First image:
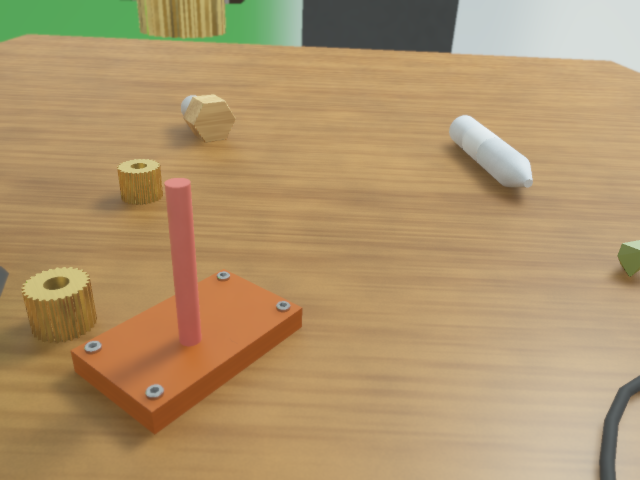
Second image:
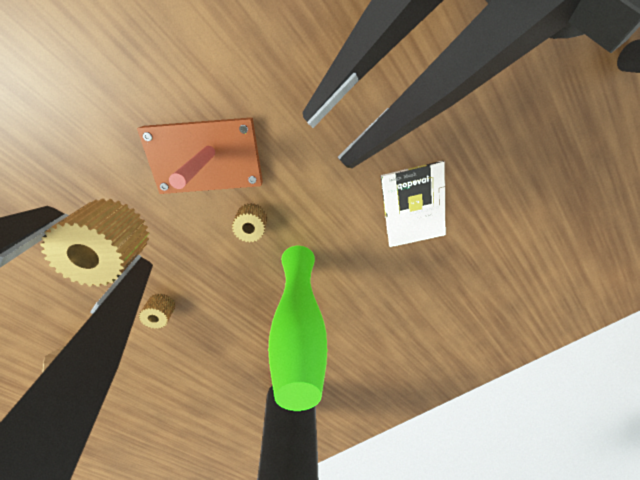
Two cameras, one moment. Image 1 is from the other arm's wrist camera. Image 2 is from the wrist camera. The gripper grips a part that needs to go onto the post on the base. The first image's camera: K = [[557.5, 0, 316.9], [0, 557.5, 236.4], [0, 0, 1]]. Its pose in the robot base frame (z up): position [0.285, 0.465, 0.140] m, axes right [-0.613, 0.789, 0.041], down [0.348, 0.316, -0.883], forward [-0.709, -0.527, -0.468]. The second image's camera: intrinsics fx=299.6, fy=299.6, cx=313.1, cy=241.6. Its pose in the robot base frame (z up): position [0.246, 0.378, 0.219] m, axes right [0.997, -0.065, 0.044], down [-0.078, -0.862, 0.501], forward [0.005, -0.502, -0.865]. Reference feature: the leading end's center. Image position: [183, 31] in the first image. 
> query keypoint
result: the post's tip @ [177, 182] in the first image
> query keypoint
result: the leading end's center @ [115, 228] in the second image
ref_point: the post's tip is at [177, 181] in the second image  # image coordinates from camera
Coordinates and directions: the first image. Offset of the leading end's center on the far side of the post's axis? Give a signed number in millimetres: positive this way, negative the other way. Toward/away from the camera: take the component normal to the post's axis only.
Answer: 7.9

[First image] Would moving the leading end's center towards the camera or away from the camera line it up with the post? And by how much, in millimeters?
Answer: 7.9 mm towards
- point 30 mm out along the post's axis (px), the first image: [169, 85]
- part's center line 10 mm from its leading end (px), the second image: [100, 241]
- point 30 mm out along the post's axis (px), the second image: [151, 205]
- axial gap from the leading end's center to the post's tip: 43.7 mm
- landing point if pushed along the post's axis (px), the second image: [161, 188]
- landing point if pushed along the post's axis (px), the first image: [193, 172]
